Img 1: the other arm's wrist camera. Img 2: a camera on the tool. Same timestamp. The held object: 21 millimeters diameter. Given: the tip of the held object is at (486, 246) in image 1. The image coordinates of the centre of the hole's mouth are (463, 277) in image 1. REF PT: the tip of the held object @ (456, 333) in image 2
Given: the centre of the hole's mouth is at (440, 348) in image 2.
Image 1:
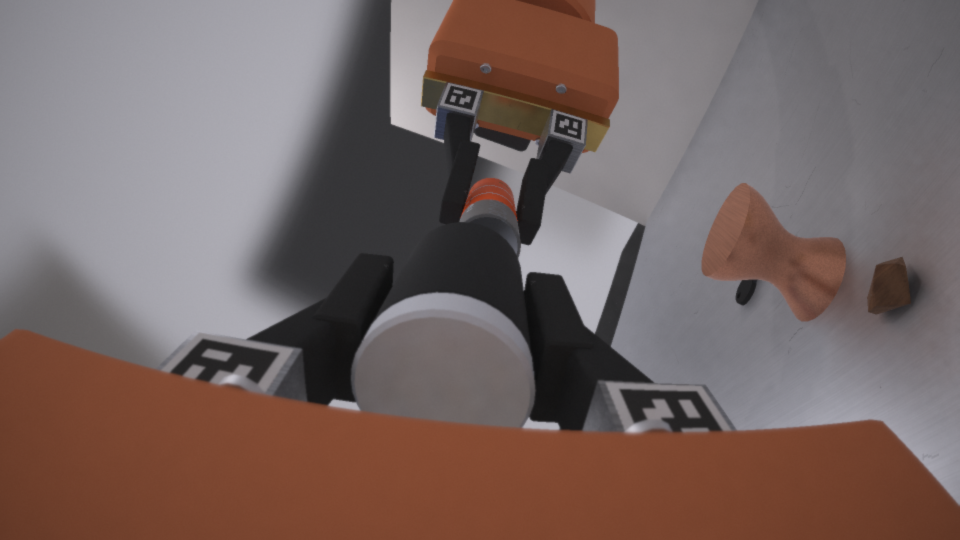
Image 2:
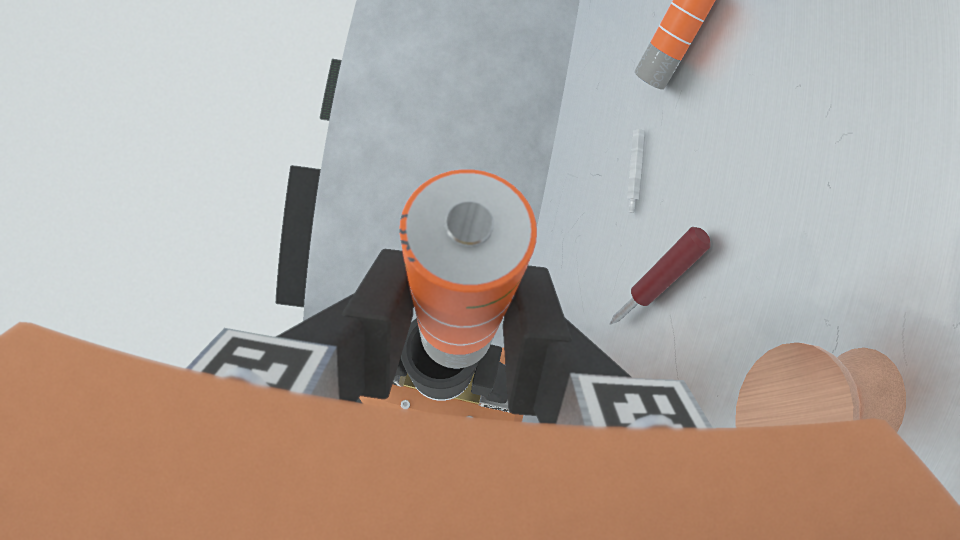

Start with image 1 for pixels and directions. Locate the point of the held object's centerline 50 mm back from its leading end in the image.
(490, 210)

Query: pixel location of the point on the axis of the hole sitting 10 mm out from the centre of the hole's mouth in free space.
(466, 263)

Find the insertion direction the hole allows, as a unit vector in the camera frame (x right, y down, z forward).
[-0.04, 0.35, -0.94]

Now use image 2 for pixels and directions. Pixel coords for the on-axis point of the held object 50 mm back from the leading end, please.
(463, 273)

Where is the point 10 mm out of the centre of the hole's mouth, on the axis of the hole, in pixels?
(440, 342)

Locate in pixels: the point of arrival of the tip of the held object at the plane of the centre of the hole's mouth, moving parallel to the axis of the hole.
(454, 351)

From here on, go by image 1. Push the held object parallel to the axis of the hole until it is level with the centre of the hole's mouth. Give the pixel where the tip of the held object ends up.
(484, 280)

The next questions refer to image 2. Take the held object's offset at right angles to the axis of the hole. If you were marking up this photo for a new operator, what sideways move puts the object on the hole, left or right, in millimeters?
Left, 5.0 mm

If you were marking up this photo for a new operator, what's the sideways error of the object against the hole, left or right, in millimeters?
Right, 5.0 mm

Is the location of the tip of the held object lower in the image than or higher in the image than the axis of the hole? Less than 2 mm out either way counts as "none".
none
